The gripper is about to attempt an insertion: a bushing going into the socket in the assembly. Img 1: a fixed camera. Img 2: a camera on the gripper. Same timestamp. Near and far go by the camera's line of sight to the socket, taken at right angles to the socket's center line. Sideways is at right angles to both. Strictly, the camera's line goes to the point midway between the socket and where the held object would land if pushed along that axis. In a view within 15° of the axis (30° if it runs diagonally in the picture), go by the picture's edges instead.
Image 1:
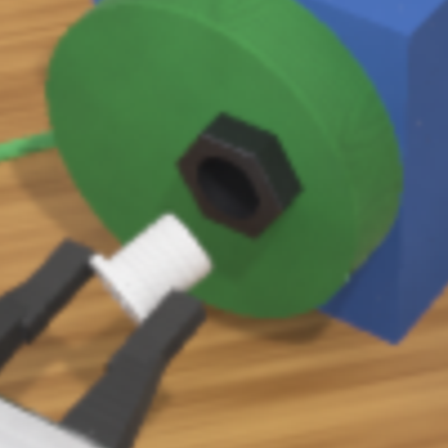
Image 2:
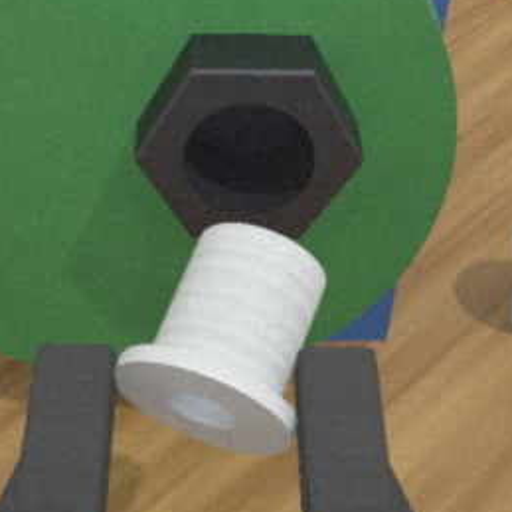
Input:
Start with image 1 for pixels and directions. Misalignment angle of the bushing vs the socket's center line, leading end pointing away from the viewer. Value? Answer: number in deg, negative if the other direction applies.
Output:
-29
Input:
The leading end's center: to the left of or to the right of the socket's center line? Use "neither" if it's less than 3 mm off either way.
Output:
neither
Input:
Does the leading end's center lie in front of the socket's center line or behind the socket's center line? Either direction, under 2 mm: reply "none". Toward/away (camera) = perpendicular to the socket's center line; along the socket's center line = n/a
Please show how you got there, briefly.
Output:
Image 1: leading end at [189, 241], socket at [227, 188]
Image 2: leading end at [262, 263], socket at [248, 161]
Let g be the gap along the axis, d the offset away from image 1's camera, and s the offset to the right in image 1
s ≈ 2.4 mm
In image 1 it looks 14.3 mm out along the axis: 0.79 g + 0.61 d = 14.3
In image 2 it looks 1.1 mm across the axis (right is positive): -0.59 d + 0.81 s = 1.1
Solving: g = 17.0 mm, d = 1.4 mm
Answer: none
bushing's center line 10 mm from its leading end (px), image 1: [154, 270]
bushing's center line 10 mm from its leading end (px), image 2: [232, 336]
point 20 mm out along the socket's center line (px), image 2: [252, 263]
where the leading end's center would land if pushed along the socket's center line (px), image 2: [258, 177]
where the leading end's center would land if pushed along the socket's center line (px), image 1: [232, 198]
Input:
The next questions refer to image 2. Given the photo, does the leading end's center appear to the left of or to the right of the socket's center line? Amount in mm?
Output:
1.1 mm right
